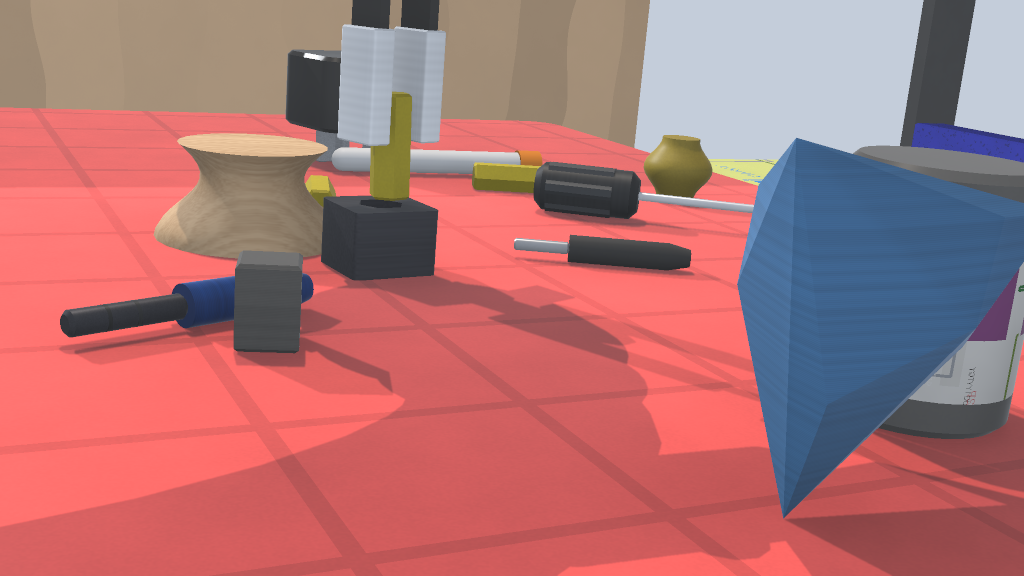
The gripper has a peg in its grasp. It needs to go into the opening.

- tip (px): (389, 198)
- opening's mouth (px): (380, 203)
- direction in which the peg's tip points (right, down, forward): [-0.05, 0.97, 0.23]
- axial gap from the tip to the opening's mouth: 2.0 mm
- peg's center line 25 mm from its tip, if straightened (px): (394, 114)
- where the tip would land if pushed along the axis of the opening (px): (388, 204)

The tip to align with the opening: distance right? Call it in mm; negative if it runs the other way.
-2.4

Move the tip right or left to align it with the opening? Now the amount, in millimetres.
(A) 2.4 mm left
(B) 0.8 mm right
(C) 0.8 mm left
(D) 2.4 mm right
A

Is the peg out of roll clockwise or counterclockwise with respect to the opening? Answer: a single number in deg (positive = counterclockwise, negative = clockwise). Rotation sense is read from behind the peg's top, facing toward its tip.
14
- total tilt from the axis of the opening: 2 degrees
